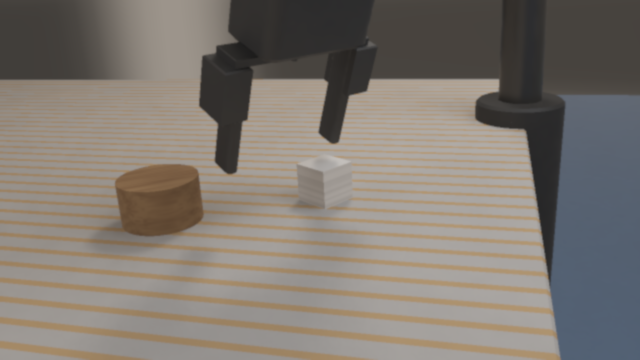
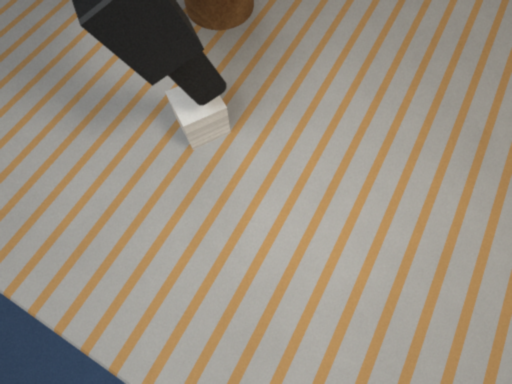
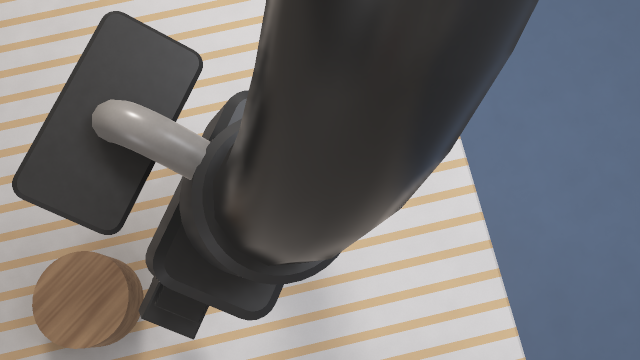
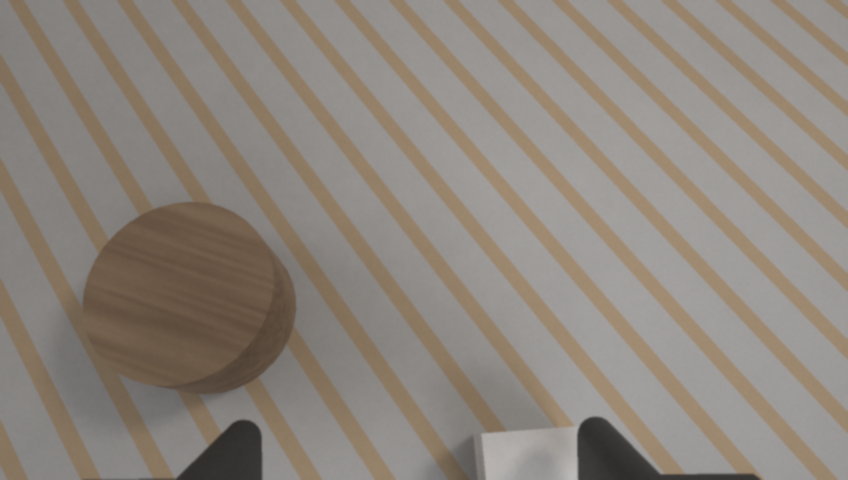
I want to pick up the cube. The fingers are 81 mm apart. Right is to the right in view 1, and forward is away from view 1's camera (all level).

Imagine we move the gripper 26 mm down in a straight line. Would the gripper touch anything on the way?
Yes
